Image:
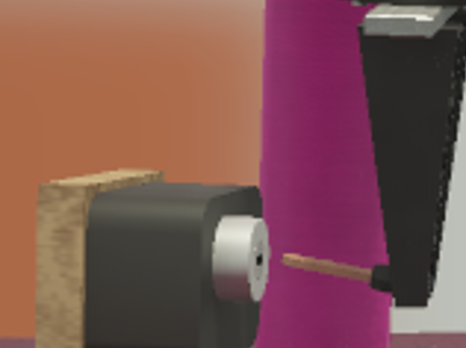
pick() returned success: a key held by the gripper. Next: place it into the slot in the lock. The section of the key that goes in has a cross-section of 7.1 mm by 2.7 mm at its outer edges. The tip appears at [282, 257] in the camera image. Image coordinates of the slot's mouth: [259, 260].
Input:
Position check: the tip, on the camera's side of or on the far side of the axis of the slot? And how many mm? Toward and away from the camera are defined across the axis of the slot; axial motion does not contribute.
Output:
Can't tell exactly from this view: probably between 7.0 mm to the camera's side and 10.0 mm to the far side. I'd look again from closer, or from another side.

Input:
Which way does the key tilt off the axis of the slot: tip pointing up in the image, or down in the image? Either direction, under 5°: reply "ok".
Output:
up

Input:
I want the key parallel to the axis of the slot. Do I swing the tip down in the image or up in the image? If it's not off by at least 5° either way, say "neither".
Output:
down

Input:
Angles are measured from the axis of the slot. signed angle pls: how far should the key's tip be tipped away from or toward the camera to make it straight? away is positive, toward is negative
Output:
+9°

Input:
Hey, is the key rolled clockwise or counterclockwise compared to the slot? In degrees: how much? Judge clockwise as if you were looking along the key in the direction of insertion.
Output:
Can't tell exactly from this view: somewhere between 20° clockwise and 44° counterclockwise. A closer look or another angle would help.
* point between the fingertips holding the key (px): [415, 296]
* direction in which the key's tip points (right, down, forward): [-0.97, -0.20, -0.11]
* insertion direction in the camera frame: [-1.00, -0.04, 0.04]
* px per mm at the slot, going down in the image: 3.0
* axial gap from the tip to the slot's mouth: 7.8 mm
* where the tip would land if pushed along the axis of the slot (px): [259, 256]
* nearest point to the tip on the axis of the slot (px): [282, 261]
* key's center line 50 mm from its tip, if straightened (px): [434, 264]
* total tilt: 13°
